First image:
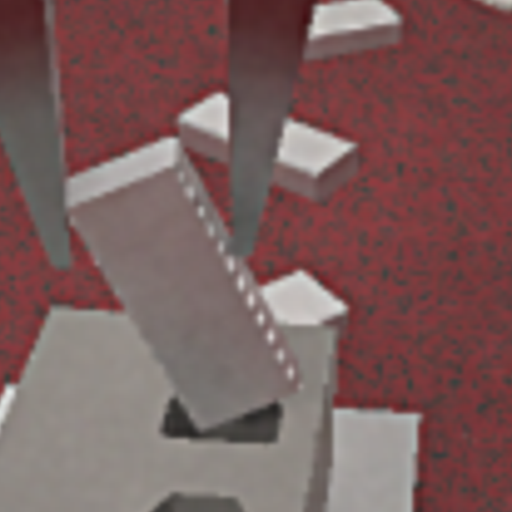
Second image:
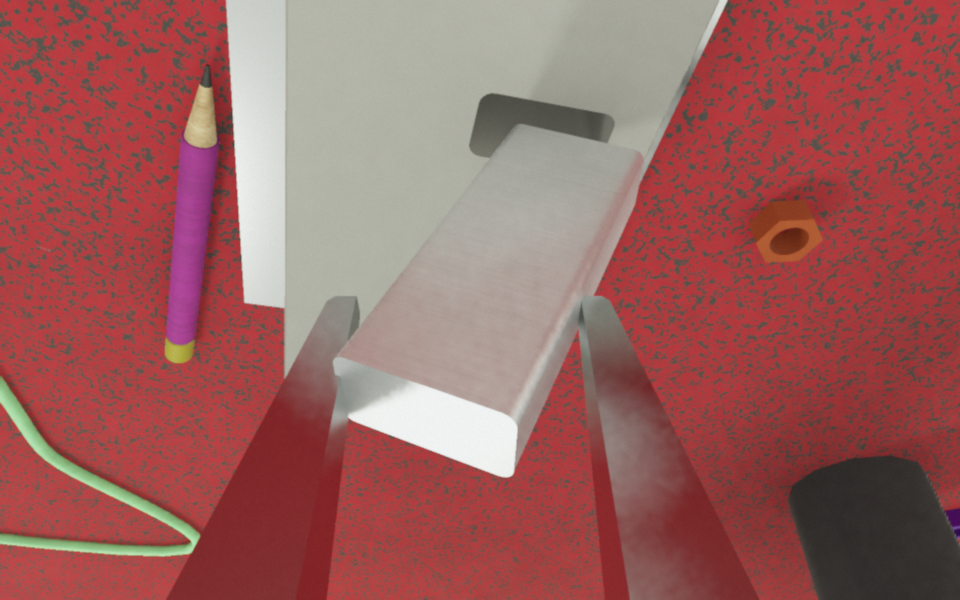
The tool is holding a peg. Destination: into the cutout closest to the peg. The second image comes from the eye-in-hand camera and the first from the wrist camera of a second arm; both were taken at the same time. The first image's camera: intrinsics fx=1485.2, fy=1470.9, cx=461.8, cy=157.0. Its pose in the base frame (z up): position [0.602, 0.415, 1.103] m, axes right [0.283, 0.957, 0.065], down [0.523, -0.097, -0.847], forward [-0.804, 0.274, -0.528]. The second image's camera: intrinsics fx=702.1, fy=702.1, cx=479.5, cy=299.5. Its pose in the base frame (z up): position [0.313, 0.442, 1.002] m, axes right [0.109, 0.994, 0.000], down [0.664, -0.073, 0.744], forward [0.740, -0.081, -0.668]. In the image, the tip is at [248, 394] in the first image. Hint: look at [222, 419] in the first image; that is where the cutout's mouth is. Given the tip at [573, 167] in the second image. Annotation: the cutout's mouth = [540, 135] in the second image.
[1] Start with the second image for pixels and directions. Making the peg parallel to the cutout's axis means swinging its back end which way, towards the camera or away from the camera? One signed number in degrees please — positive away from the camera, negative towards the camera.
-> 9

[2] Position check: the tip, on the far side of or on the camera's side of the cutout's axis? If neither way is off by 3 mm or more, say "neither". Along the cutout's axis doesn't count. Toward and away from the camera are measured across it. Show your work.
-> The second image: tip at [573, 167], cutout at [540, 135]
The first image: tip at [248, 394], cutout at [222, 419]
Let g be the gap along the axis, d the offset away from the second image's camera, and s the offset to the right in the second image
s ≈ 4.6 mm
In the second image it looks 5.6 mm out along the axis: 0.58 g + 0.82 d - 0.03 s = 5.6
In the first image it looks 4.5 mm out along the axis: 0.74 g - 0.66 d + 0.14 s = 4.5
Solving: g = 7.0 mm, d = 2.0 mm
Final answer: neither

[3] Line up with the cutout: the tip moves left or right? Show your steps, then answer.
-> Tip at [573, 167], cutout at [540, 135]
Gap along the axis ≈ 7.1 mm
Pushed straight in, it lands at [569, 141]
Its miss has a component of 28.0 px right
Scale that way ≈ 6.04 px/mm
Offset = 28.0 / 6.04 = 4.6 mm
Final answer: Left

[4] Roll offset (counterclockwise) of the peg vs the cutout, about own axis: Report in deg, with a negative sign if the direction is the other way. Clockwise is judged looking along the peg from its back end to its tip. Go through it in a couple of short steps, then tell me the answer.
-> Across its tip, its midline runs from [511, 152] to [639, 183]
Matched to the cutout, that would run from [512, 141] to [635, 194]
So it's rolled about 12° counterclockwise
Final answer: 12

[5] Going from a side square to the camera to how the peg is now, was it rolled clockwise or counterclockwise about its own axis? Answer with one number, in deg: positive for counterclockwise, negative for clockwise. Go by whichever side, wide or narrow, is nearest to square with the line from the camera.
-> 20
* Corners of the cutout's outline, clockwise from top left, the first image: [170, 394], [285, 402], [276, 445], [157, 437]
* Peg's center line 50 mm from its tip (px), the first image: [131, 191]
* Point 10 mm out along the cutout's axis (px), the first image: [221, 380]
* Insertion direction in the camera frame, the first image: [-0.06, 0.85, 0.53]
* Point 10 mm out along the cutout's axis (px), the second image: [544, 173]
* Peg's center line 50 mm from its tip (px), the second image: [439, 389]
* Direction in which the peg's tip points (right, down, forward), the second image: [0.39, -0.63, 0.67]
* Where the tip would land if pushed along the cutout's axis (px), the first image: [248, 421]

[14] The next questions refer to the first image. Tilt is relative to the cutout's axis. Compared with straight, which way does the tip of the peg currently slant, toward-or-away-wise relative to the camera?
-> Toward the camera

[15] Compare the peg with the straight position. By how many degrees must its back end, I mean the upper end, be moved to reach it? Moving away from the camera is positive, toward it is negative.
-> -4°
